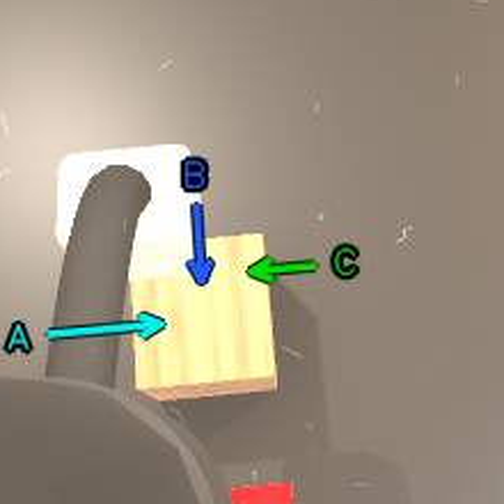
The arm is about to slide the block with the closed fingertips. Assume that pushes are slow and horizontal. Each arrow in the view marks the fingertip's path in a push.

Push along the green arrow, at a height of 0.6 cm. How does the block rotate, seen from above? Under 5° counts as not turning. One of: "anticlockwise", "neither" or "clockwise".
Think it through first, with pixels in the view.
The push goes from (313, 266) to (251, 271).
In the view, it goes mostly left.
The center of mass is at (207, 321). Projected to the push's height, it's at (212, 329).
The push's line passes above the center of mass.
Pushing left, above the center of mass, turns it counterclockwise.
Answer: anticlockwise
